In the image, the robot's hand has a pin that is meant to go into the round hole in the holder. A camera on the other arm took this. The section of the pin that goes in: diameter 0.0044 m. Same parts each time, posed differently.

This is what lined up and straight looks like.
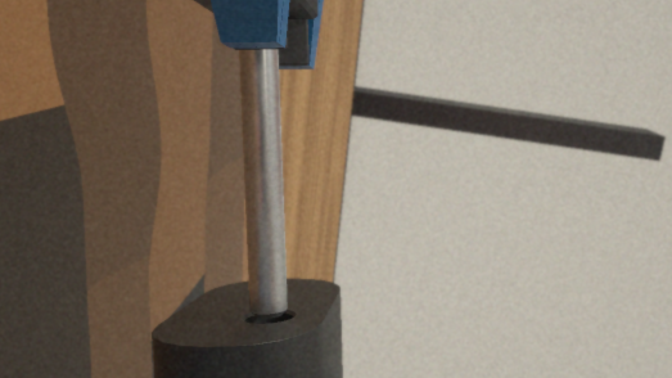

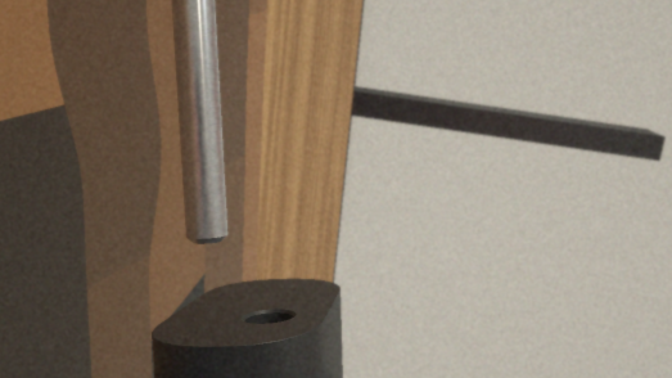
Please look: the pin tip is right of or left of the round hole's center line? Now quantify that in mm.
left, 6 mm
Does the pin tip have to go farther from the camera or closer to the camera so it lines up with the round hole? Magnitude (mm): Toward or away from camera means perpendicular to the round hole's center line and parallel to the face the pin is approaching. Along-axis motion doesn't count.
farther, 2 mm
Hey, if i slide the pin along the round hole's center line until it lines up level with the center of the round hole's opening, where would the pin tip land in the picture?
x=211, y=327

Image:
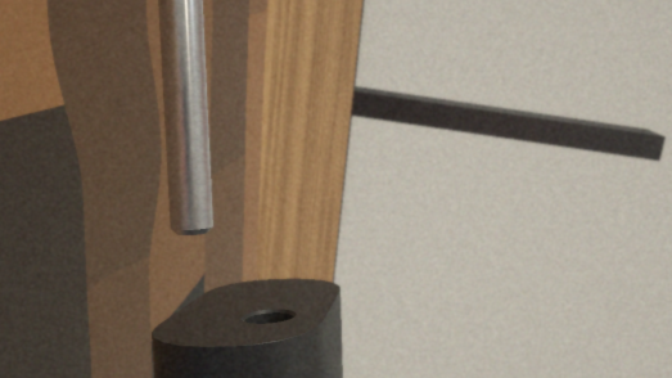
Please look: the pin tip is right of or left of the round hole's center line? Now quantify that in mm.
left, 8 mm
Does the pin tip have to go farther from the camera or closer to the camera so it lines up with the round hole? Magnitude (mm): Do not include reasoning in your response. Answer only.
farther, 3 mm
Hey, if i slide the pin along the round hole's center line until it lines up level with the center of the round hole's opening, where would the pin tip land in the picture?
x=197, y=330

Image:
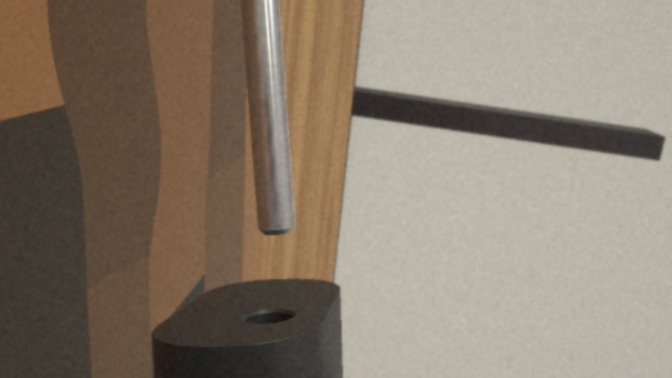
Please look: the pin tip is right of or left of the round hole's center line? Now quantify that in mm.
right, 1 mm
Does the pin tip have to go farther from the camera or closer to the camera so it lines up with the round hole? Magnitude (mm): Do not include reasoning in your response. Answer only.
0 mm
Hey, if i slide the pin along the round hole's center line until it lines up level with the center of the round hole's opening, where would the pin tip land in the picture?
x=280, y=314

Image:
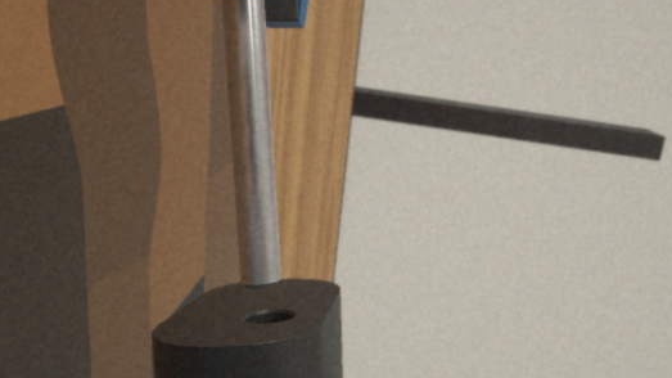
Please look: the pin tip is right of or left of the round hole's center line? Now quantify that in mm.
left, 1 mm
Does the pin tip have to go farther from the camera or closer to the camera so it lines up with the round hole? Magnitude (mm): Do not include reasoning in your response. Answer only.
farther, 4 mm
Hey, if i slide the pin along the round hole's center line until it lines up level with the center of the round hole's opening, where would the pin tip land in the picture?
x=263, y=326

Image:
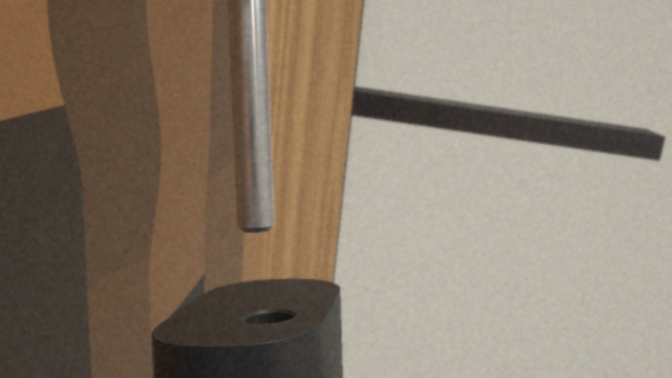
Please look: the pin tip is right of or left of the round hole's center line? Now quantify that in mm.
left, 1 mm
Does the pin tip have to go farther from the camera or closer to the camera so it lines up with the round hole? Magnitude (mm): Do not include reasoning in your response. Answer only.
closer, 2 mm
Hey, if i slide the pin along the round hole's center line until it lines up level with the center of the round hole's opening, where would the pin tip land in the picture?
x=259, y=312

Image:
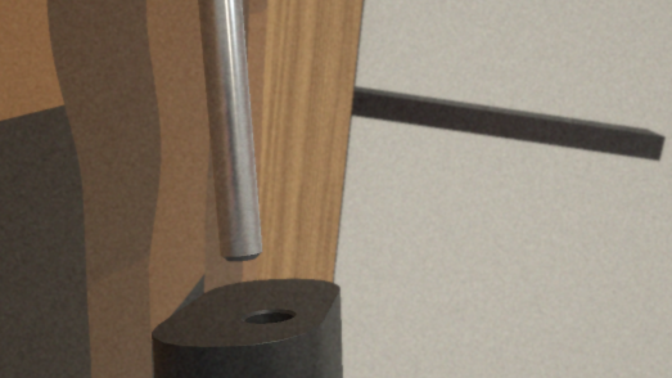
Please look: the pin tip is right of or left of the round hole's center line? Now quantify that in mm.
left, 3 mm
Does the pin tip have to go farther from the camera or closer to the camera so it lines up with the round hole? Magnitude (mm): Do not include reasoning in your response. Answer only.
farther, 6 mm
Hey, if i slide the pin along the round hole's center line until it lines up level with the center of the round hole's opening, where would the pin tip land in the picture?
x=245, y=331

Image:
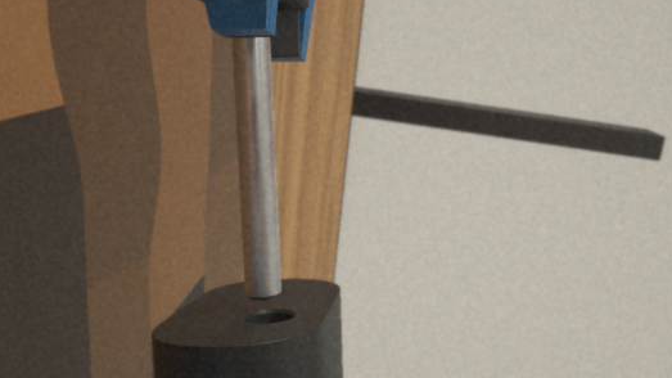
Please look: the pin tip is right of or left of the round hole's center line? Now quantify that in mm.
left, 1 mm
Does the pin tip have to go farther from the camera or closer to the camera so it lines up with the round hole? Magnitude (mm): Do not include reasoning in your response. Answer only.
closer, 3 mm
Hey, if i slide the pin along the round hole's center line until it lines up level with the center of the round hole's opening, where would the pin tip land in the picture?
x=264, y=310
